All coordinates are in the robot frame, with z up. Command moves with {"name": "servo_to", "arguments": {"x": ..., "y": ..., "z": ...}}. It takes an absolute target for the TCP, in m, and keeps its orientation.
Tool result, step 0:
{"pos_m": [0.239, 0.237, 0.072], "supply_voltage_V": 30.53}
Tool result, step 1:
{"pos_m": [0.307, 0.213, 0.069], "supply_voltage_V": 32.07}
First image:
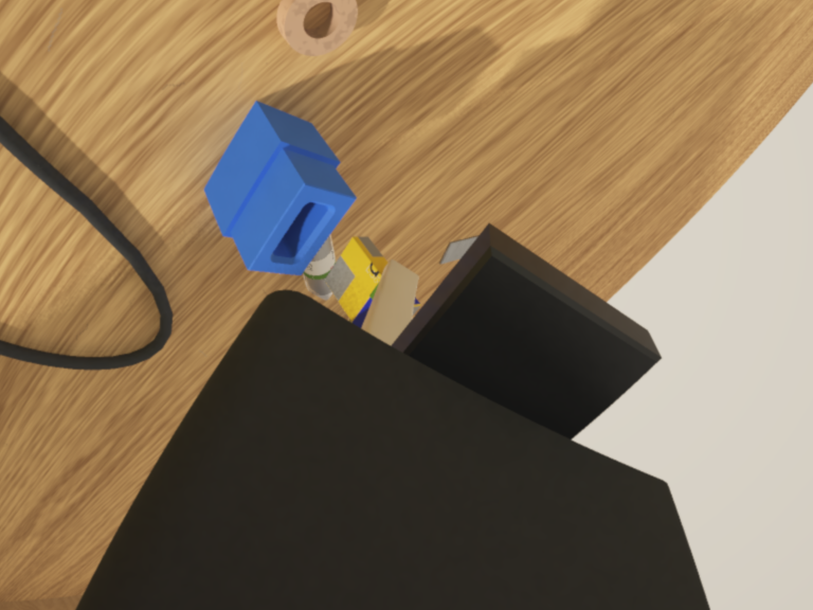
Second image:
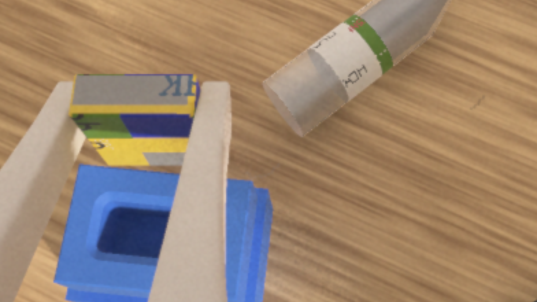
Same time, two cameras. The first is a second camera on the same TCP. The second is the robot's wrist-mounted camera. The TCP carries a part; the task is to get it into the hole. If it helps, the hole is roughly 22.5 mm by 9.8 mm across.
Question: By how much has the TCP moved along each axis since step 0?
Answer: [0.068, -0.024, -0.003]
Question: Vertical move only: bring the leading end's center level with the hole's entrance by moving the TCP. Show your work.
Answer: Now at [0.307, 0.213, 0.069]
Move by [0.000, 0.000, -0.008]
x: 0.307 + 0.000 = 0.307
y: 0.213 + 0.000 = 0.213
z: 0.069 - 0.008 = 0.061
So: {"name": "servo_to", "arguments": {"x": 0.307, "y": 0.213, "z": 0.061}}
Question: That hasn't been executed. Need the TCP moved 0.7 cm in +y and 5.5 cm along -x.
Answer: {"name": "servo_to", "arguments": {"x": 0.252, "y": 0.220, "z": 0.069}}
